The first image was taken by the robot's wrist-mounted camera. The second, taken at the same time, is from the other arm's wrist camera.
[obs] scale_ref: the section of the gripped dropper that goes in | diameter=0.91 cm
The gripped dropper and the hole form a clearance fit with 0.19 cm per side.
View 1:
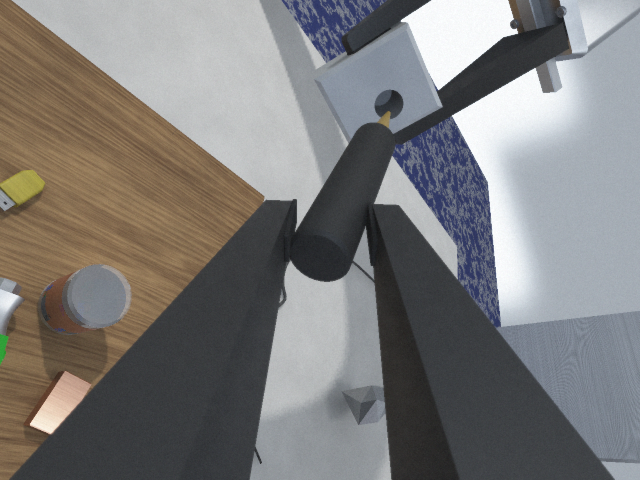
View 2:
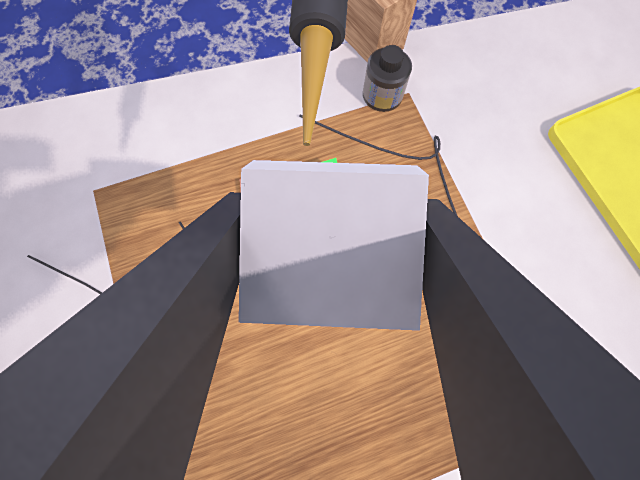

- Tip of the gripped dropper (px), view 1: (388, 113)
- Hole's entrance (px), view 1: (388, 104)
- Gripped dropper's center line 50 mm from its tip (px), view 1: (364, 161)
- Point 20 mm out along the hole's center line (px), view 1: (396, 114)
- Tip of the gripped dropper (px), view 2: (306, 144)
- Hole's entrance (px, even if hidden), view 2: (311, 169)
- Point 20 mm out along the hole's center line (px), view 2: (313, 89)
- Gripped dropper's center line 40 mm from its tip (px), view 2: (318, 14)
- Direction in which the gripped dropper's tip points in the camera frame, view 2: [-0.08, 0.97, -0.23]
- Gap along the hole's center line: 6.6 mm
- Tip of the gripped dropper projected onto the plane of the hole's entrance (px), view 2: (305, 169)
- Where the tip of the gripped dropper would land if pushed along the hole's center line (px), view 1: (386, 110)
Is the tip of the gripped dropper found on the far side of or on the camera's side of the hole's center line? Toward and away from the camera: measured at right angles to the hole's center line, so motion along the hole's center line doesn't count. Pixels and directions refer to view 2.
Far side
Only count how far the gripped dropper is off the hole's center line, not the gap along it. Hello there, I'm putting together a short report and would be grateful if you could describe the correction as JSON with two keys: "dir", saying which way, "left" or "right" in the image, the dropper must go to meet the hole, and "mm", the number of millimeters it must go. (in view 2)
{"dir": "right", "mm": 1.4}
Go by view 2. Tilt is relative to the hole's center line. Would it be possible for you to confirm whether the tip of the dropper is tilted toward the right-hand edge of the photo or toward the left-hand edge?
It is tilted toward the left-hand edge.
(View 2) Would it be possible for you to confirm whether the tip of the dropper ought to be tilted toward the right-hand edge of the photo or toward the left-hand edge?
It ought to be tilted toward the right-hand edge.
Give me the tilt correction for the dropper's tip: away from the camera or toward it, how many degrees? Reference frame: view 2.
Away from the camera, 18°
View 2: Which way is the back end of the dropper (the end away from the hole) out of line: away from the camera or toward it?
Away from the camera
